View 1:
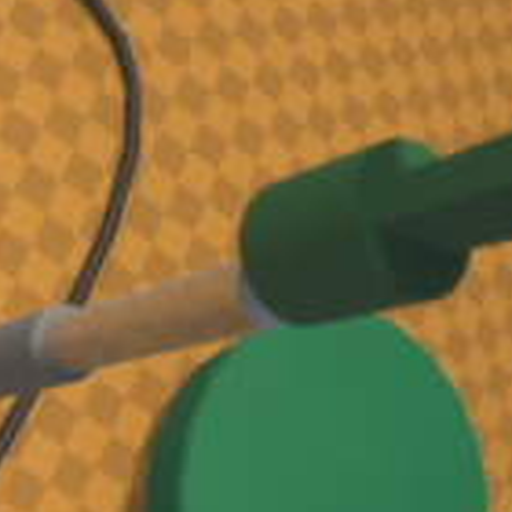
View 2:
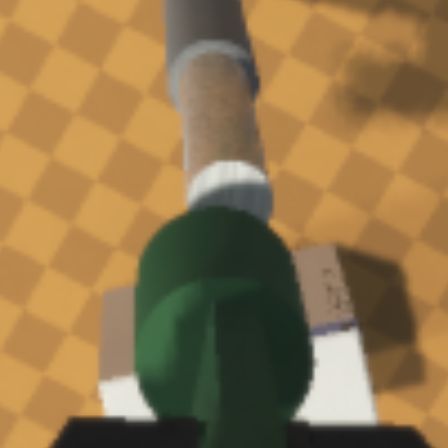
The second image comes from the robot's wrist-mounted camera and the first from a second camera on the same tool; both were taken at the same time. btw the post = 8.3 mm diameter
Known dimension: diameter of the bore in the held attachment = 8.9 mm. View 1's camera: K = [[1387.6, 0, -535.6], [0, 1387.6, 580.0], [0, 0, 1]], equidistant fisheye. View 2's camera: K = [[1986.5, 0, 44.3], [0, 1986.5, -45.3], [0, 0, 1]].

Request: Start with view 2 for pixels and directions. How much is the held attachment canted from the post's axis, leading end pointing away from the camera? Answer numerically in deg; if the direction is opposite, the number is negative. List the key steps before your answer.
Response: Leading end at [216, 282]
30 mm back along its center line: [230, 417]
If it were straight, that would be at [230, 415]
The difference has a component of 2.5 px farther from the camera
At about 12.5 px/mm, that's 2.5 / 12.5 = 0.2 mm
Its tail end leans asin(0.2 / 30) = 0° that way
Answer: 0
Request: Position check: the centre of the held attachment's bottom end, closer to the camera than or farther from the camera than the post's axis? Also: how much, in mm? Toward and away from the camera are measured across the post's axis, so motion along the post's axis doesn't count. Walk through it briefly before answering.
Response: View 2: leading end at [216, 282], post at [230, 202]
View 1: leading end at [294, 254], post at [267, 290]
Let g be the gap along the axis, d the offset away from view 2's camera, and s the offset to the right in view 2
s ≈ -2.2 mm
In view 2 it looks 7.0 mm out along the axis: 0.29 g + 0.96 d + 0.02 s = 7.0
In view 1 it looks 3.7 mm out along the axis: 0.61 g - 0.78 d - 0.11 s = 3.7
Solving: g = 10.9 mm, d = 4.1 mm
Answer: farther, 4.1 mm
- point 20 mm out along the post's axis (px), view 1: [383, 260]
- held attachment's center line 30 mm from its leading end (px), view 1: [497, 194]
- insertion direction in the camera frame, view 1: [-0.05, -0.03, 1.00]
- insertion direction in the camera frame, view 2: [0.05, -0.17, 0.98]
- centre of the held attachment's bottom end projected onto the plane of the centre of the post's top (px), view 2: [212, 244]
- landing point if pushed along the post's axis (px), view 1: [234, 271]
